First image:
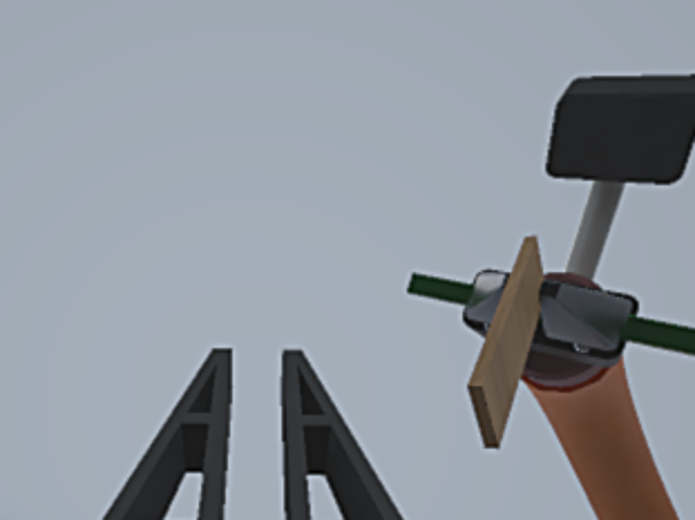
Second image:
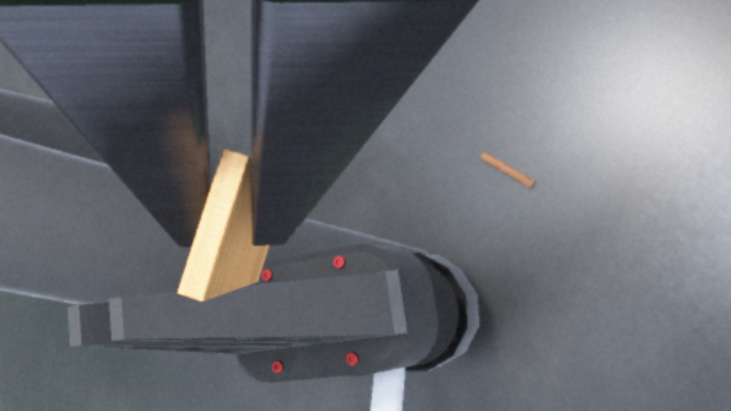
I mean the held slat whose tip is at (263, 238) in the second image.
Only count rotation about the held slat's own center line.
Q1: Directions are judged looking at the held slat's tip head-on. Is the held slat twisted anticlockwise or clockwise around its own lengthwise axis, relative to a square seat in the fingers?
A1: anticlockwise
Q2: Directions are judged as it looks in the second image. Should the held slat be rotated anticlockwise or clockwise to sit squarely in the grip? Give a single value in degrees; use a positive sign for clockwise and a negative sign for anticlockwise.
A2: -19
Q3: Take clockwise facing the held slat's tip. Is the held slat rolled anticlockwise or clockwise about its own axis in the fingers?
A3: anticlockwise
